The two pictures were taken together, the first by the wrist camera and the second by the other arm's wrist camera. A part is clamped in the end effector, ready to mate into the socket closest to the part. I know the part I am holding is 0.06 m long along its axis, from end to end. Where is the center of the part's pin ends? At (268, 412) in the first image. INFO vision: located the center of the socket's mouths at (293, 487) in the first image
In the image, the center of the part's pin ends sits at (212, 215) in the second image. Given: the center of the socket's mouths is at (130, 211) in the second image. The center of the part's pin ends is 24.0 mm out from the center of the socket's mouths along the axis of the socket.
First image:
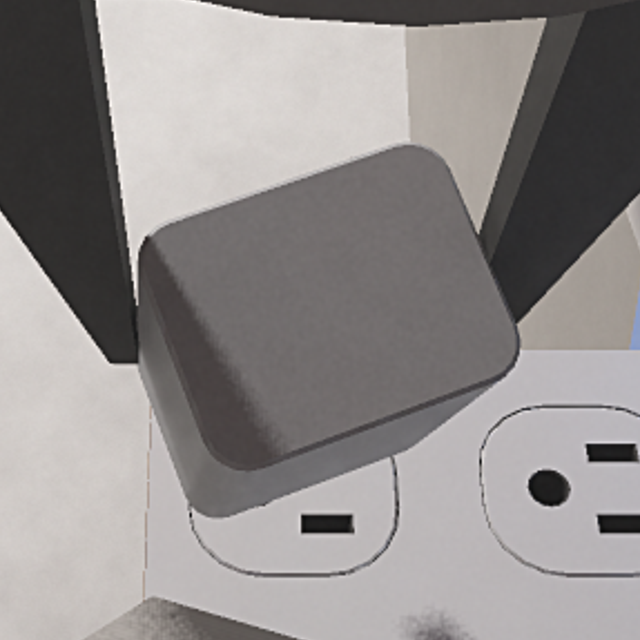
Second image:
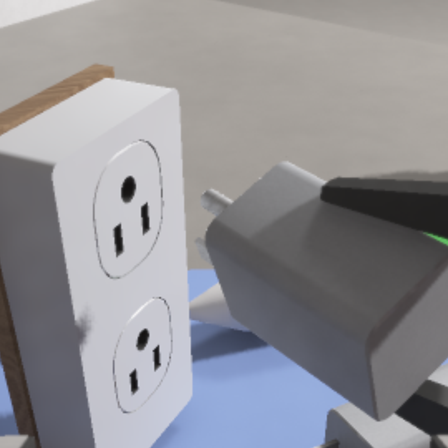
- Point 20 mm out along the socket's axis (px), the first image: (299, 423)
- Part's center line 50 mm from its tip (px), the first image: (316, 326)
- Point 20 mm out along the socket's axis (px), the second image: (199, 228)
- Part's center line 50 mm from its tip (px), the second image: (376, 316)
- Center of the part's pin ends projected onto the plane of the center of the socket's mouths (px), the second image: (127, 195)
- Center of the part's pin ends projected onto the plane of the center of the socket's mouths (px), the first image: (265, 490)

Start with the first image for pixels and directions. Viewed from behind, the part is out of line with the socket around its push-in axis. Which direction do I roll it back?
Clockwise

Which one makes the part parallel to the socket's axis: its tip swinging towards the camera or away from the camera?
Towards

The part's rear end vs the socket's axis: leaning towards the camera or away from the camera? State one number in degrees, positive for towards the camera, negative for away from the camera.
20

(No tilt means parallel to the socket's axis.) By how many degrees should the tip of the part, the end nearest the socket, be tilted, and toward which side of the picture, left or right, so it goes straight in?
6° to the right

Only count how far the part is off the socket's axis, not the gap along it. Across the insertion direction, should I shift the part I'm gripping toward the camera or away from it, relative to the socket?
I should shift it away from the camera.

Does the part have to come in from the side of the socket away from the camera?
No

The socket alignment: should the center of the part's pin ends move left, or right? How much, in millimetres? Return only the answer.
Right, 4.5 mm

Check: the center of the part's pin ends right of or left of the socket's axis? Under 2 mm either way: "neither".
Left

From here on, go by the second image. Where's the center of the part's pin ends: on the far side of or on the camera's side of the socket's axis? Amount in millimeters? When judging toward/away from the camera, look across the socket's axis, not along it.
Camera's side, 2.8 mm

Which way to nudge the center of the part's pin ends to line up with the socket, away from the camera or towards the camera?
Away

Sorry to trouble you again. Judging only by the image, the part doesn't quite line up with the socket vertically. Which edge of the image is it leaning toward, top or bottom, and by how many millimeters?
Top, 3.6 mm
